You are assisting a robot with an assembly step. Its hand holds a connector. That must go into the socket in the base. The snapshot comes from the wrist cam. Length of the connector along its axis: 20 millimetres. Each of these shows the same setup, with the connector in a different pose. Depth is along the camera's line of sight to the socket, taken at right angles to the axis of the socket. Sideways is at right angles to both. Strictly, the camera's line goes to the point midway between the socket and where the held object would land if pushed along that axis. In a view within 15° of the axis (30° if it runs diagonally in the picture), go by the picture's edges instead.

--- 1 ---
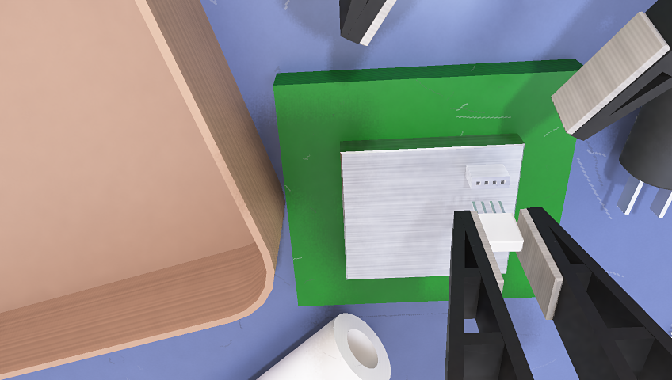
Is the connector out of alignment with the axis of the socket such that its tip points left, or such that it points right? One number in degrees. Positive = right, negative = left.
+4

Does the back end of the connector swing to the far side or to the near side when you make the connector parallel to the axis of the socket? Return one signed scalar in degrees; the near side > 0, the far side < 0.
+3
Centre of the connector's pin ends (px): [486, 202]
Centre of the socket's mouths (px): [490, 182]
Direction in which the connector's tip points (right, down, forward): [0.03, -0.57, 0.82]

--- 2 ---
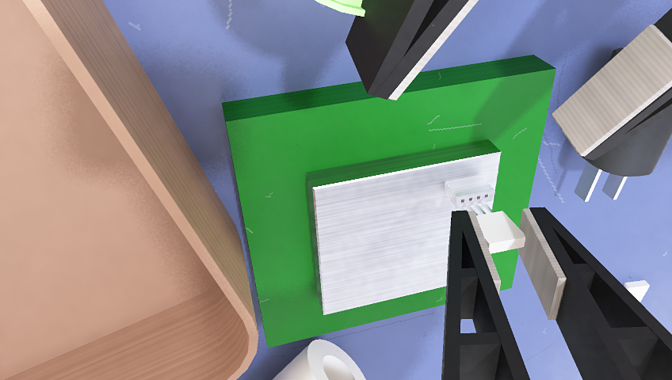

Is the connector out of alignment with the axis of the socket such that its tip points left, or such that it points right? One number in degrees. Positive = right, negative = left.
-2
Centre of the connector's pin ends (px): [470, 204]
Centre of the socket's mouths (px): [475, 198]
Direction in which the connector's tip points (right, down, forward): [-0.29, -0.53, 0.80]

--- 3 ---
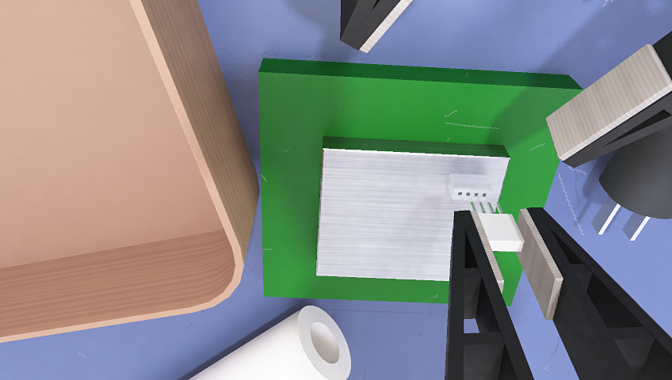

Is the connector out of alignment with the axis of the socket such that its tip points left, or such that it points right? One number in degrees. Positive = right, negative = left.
0

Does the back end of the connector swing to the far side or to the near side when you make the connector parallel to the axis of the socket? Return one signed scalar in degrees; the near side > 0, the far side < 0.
0
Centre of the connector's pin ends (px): [484, 203]
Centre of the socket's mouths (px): [472, 194]
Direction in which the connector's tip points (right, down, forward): [0.00, -0.55, 0.84]

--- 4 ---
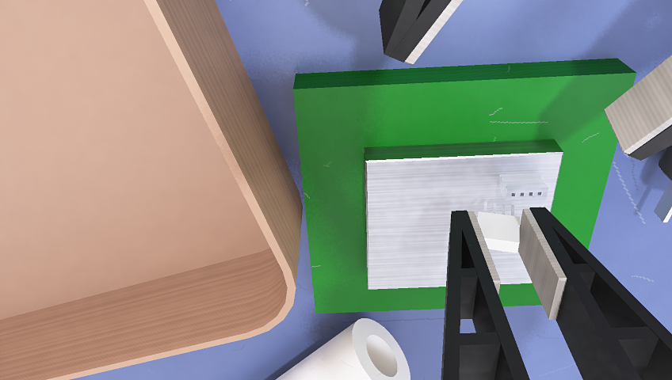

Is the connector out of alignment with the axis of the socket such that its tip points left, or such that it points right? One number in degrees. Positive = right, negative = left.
+14

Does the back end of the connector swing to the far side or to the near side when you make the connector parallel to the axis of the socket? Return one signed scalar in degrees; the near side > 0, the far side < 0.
-10
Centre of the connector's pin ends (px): [499, 204]
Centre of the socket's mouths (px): [526, 194]
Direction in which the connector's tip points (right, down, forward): [0.29, -0.51, 0.81]

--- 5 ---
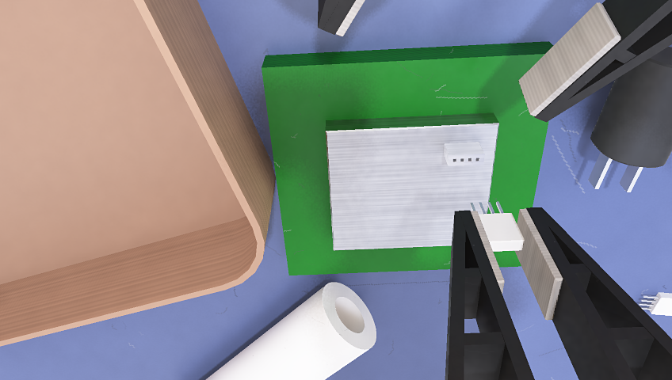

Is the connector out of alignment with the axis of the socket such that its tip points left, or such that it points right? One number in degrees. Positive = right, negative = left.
0

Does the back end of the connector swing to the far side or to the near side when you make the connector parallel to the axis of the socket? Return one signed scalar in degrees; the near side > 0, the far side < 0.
0
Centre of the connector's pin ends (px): [484, 203]
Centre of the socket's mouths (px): [466, 160]
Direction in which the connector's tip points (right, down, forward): [0.00, -0.55, 0.84]

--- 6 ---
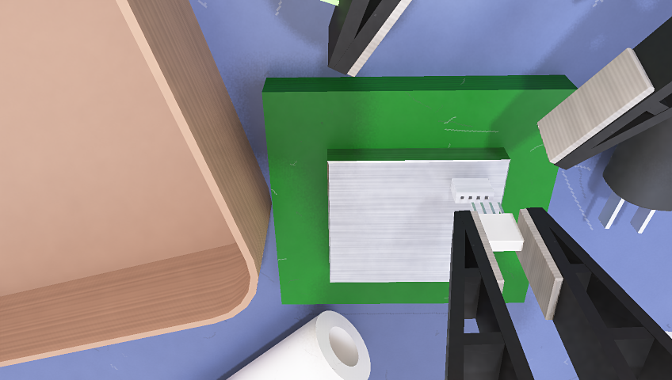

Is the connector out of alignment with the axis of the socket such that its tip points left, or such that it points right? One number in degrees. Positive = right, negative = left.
+1

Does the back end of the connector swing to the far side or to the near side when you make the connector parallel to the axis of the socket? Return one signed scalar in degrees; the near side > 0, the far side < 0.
0
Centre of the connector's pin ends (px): [485, 203]
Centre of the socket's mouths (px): [474, 197]
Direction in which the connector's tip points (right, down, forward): [0.02, -0.54, 0.84]

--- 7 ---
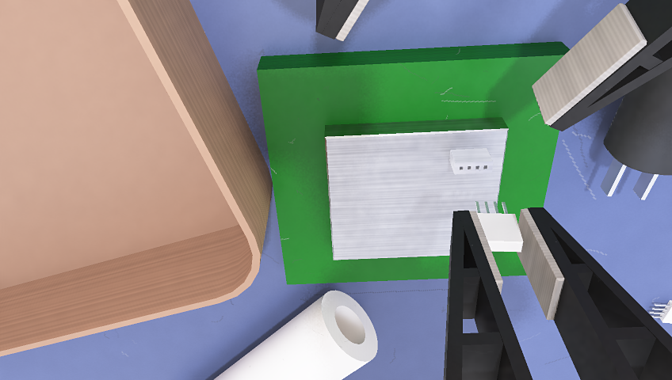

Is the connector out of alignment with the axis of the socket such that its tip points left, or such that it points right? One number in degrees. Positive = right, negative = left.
+6
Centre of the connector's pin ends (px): [490, 202]
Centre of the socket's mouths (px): [473, 167]
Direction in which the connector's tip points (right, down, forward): [0.10, -0.56, 0.82]
